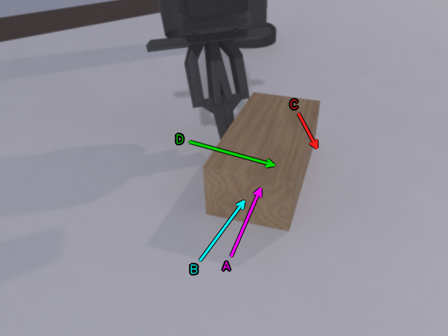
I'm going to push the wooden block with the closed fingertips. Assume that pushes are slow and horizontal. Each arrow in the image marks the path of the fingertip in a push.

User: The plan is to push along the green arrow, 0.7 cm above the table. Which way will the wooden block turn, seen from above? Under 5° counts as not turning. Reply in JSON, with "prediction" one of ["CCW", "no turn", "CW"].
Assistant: {"prediction": "CW"}
